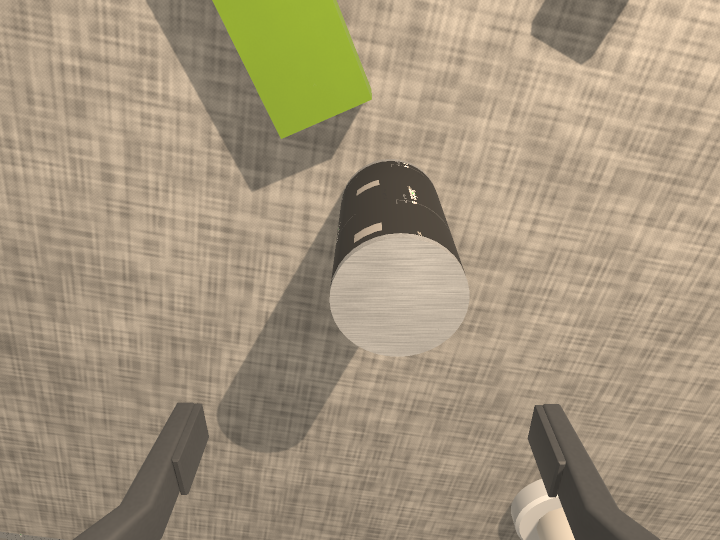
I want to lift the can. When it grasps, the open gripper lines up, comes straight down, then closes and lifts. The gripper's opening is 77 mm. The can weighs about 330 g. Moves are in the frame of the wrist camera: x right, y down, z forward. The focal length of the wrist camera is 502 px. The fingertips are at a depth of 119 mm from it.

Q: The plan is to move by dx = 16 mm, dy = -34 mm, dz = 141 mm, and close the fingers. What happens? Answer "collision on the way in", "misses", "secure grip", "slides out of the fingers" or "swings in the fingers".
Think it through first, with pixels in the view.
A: Open fingertips: [319, 272] and [468, 273]
Their height above the table: 96 mm
Way in: clear.
The fingers overlap it by 26 mm from their tips.
Width at the pads: 65 mm
Once gripped, the pads press on it head-on.
Weight: about 330 g
Center of mass: [393, 244], 1 mm horizontally from the middle of where it's gripped
The pads can hold that.
Answer: secure grip
